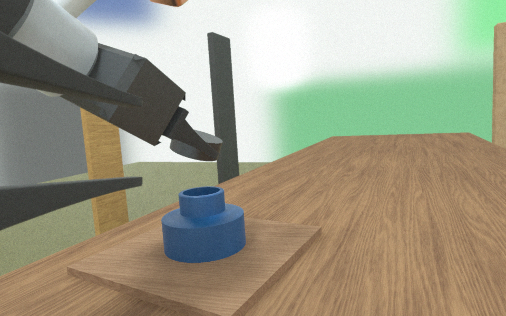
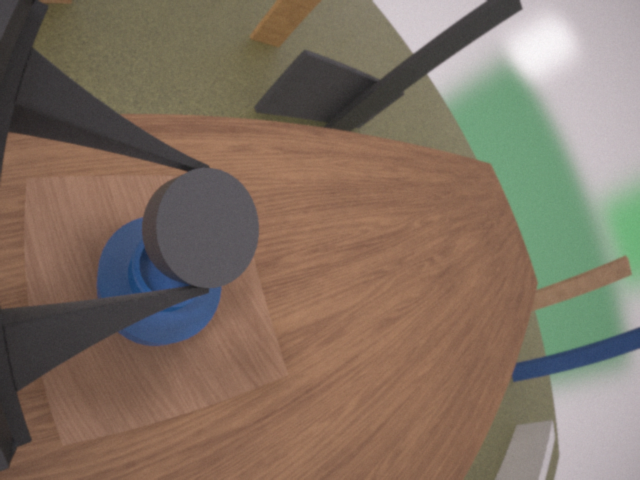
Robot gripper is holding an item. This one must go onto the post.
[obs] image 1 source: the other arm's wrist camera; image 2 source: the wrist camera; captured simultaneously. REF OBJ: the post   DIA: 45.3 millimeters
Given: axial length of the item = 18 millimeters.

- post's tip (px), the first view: (201, 191)
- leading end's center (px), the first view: (194, 152)
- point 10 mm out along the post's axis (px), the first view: (200, 181)
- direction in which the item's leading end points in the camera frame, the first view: [-0.28, 0.94, 0.20]
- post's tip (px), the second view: (171, 266)
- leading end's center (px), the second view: (192, 229)
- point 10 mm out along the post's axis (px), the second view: (176, 260)
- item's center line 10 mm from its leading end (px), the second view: (202, 228)
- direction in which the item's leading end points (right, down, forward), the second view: [-0.74, 0.02, 0.67]
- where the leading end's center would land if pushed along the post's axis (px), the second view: (170, 255)
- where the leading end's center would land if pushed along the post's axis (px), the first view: (197, 190)
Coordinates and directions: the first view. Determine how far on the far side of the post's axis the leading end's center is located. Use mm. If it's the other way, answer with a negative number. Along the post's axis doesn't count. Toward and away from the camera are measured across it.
+5
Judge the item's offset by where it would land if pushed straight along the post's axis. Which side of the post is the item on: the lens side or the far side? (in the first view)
the far side
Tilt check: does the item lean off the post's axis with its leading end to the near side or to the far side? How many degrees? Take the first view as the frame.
9 deg to the far side
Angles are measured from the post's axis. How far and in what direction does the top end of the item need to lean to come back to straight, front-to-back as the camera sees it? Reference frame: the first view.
9° away from the camera
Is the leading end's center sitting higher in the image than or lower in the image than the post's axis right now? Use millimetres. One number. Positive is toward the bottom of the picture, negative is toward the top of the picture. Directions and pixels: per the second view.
-6
